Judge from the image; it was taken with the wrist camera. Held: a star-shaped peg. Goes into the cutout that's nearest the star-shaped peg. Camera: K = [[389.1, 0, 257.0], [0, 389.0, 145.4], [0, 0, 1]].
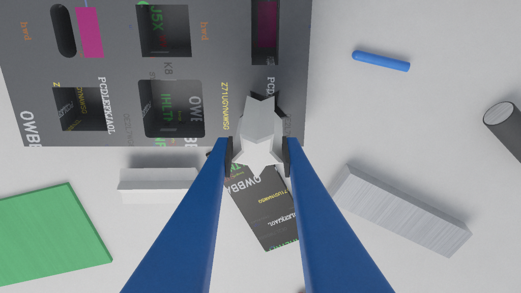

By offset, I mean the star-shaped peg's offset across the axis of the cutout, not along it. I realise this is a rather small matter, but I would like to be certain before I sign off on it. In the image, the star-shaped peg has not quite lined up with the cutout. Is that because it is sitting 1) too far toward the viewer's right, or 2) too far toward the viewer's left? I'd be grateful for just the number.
2

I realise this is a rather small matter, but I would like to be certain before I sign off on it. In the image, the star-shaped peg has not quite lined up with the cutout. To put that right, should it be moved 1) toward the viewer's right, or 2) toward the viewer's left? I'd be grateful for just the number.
1

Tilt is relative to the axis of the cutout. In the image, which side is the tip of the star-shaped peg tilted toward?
Right

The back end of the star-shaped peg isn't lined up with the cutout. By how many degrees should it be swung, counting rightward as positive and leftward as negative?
+2°
